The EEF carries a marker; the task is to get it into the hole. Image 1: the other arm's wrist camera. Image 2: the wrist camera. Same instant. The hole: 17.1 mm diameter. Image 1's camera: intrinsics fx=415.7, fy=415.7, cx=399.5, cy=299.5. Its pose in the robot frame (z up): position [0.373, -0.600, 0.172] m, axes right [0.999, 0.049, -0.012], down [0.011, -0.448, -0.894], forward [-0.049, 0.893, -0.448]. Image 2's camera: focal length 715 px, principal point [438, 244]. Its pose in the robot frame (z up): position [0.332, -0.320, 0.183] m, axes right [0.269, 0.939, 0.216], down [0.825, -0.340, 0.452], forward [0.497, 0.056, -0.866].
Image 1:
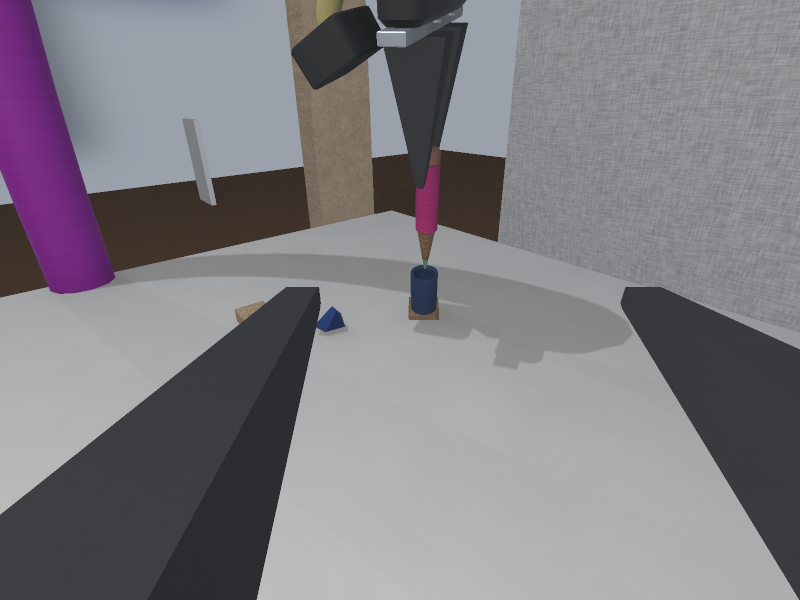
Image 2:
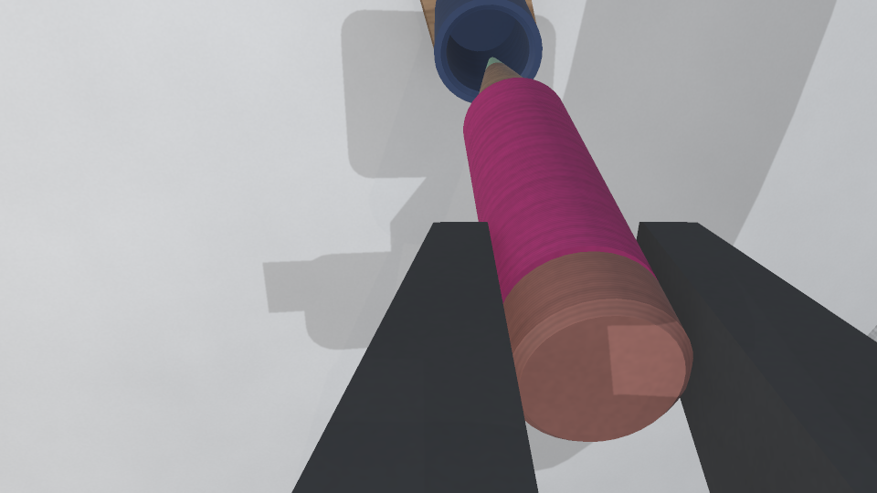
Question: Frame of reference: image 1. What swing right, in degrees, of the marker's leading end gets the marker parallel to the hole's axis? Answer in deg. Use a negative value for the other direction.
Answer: 0.5
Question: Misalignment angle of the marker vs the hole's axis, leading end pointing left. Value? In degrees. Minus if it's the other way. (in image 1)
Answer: 0.5
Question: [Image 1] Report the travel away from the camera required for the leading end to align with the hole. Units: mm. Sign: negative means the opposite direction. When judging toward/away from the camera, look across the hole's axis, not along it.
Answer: -0.5
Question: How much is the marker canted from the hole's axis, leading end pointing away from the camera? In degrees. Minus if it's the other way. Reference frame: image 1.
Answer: -2.0
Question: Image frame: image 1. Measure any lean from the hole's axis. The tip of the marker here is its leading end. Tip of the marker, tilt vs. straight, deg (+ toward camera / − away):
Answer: 2.0°
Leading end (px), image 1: [425, 268]
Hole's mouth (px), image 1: [424, 272]
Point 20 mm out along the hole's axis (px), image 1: [424, 251]
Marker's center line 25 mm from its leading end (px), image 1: [425, 240]
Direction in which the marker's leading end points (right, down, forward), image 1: [0.01, 0.79, 0.61]
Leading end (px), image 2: [492, 61]
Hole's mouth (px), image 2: [488, 53]
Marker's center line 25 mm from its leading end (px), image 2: [507, 104]
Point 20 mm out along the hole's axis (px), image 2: [494, 85]
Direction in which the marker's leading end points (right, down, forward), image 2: [-0.04, -0.52, 0.86]
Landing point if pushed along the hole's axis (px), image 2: [491, 55]
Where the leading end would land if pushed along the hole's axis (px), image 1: [425, 272]
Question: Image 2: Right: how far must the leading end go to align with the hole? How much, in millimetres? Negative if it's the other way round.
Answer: -0.5
